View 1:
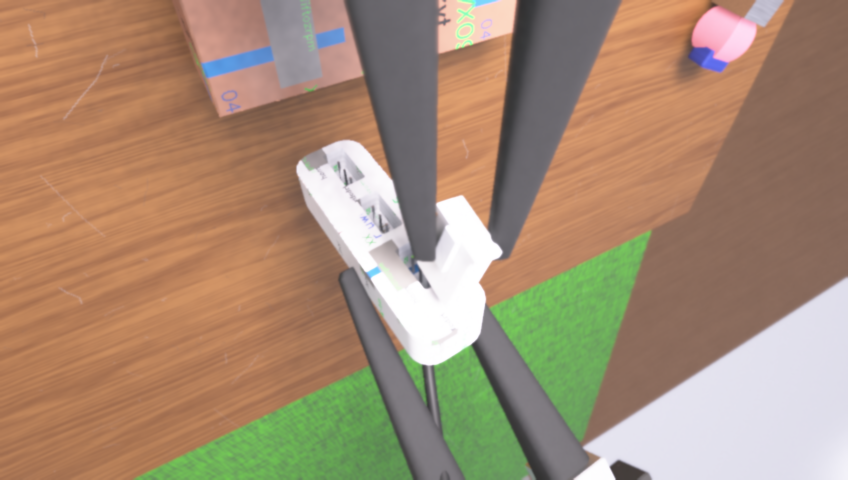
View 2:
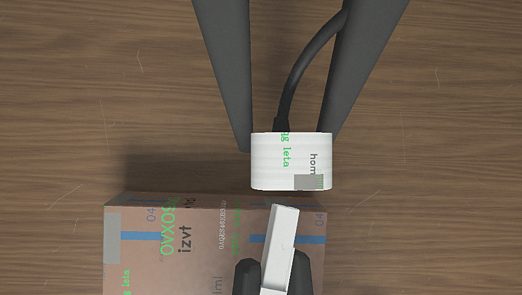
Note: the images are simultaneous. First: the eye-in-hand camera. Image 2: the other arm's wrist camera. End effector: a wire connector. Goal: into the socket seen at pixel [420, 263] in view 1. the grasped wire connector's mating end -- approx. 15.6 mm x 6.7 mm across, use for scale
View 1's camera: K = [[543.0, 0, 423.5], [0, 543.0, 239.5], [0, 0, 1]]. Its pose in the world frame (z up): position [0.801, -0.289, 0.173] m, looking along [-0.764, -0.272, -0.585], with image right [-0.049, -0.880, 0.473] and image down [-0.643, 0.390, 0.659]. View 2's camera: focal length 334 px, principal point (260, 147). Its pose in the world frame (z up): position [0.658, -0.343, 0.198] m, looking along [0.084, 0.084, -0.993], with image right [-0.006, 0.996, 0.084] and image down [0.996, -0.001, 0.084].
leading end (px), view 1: (441, 281)
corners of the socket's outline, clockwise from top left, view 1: (394, 250), (415, 238), (447, 278), (425, 290)
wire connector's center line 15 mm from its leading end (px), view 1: (457, 250)
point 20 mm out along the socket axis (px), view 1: (418, 220)
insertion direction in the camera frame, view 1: [0.01, 0.59, 0.81]
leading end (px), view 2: (285, 206)
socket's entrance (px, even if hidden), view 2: (281, 181)
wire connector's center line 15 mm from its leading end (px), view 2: (275, 255)
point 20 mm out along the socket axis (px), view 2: (281, 240)
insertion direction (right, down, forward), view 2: [0.00, -1.00, -0.01]
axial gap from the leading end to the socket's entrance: 0.63 cm
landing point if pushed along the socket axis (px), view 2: (285, 185)
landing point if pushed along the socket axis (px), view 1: (440, 293)

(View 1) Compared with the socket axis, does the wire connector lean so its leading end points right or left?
left

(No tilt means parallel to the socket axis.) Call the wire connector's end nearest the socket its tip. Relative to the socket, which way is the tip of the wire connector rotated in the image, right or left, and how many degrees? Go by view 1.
Left, 14.0 degrees

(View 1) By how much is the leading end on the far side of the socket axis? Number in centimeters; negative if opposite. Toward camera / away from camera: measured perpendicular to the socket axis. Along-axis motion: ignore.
-0.97

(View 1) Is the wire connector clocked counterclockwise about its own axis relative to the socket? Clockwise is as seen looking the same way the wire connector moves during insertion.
no

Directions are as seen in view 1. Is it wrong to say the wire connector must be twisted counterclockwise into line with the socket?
No

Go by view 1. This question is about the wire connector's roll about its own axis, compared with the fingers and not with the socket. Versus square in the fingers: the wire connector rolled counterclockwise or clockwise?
counterclockwise

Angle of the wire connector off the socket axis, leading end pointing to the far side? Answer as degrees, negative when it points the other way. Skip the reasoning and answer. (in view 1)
+1.2

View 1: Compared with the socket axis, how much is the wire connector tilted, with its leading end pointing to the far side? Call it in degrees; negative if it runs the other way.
+1.2

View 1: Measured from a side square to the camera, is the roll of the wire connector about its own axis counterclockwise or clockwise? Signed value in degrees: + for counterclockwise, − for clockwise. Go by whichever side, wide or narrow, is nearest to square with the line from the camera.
-35.5
